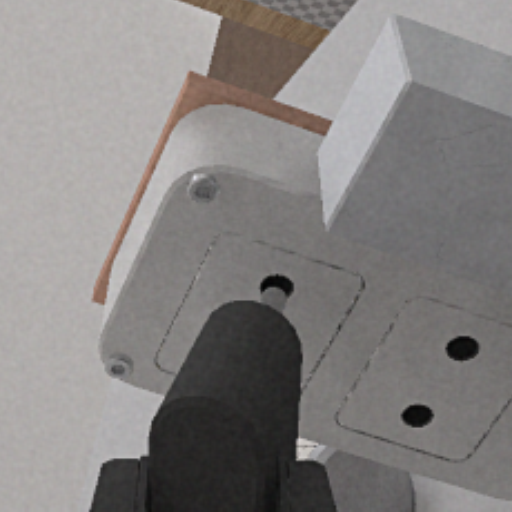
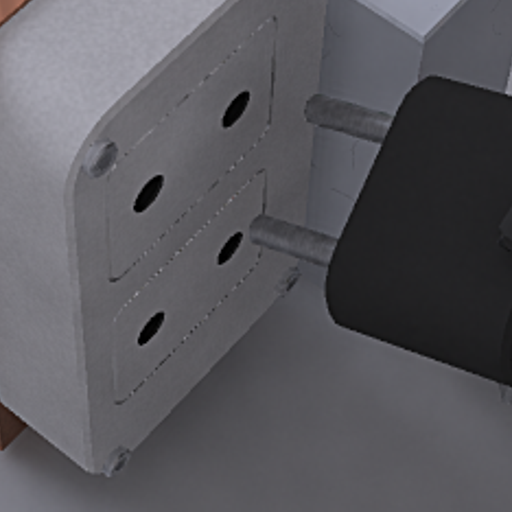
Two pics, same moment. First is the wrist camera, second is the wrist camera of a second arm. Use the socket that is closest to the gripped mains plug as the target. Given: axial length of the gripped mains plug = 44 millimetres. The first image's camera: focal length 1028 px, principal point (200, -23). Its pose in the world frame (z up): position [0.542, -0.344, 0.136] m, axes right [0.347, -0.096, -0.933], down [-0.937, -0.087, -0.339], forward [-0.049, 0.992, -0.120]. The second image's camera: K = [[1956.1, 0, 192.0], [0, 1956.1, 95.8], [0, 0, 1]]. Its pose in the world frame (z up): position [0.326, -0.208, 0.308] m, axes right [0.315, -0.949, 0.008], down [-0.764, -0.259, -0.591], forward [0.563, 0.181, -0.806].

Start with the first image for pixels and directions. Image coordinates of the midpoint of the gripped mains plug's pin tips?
(272, 347)
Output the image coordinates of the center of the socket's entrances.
(257, 324)
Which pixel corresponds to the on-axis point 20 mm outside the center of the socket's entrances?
(258, 411)
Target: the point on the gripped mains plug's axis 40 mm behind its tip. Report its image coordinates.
(209, 502)
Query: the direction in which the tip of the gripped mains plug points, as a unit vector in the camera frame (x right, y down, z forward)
[0.28, -0.20, 0.94]
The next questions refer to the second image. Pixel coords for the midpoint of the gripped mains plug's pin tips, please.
(283, 167)
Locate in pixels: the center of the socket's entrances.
(193, 150)
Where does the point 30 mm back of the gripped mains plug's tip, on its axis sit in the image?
(471, 225)
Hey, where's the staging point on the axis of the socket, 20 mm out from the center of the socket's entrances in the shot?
(304, 229)
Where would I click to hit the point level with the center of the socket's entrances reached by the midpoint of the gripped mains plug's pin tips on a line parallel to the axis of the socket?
(221, 124)
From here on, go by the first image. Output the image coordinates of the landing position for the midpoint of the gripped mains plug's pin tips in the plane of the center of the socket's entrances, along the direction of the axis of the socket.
(271, 300)
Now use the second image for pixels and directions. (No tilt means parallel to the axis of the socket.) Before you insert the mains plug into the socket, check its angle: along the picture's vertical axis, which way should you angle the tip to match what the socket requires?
Up
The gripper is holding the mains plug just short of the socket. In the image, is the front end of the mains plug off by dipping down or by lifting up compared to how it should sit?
down
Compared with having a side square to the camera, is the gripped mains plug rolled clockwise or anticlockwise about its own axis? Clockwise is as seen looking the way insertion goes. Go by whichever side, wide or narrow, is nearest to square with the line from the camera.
Clockwise
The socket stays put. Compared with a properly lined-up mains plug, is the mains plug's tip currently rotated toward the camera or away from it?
The tip is rotated 12.7° away from the camera.
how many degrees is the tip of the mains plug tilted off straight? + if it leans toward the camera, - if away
-12.7°
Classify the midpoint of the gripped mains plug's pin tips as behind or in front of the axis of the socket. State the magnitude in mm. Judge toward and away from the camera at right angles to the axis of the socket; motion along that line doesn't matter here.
Behind, 3 mm
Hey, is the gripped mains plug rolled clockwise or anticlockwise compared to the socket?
Anticlockwise
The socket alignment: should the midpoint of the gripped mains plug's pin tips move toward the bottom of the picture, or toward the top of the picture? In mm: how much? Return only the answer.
Down, 5 mm
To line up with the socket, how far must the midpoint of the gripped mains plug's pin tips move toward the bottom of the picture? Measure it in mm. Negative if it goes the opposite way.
5
